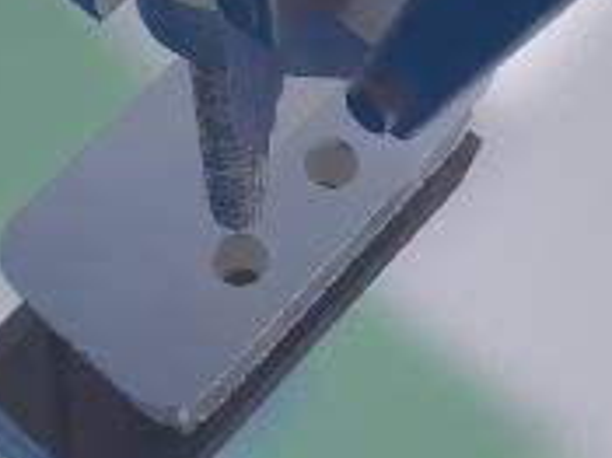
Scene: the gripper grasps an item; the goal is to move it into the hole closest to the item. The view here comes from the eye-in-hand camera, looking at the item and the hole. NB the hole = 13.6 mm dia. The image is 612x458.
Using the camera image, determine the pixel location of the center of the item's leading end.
(237, 204)
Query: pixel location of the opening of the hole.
(239, 259)
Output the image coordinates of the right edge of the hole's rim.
(268, 257)
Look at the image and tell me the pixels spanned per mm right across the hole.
4.2
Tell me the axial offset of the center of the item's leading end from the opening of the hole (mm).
31.5 mm
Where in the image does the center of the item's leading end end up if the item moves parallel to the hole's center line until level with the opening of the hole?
(239, 258)
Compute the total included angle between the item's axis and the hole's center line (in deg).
0.0 degrees
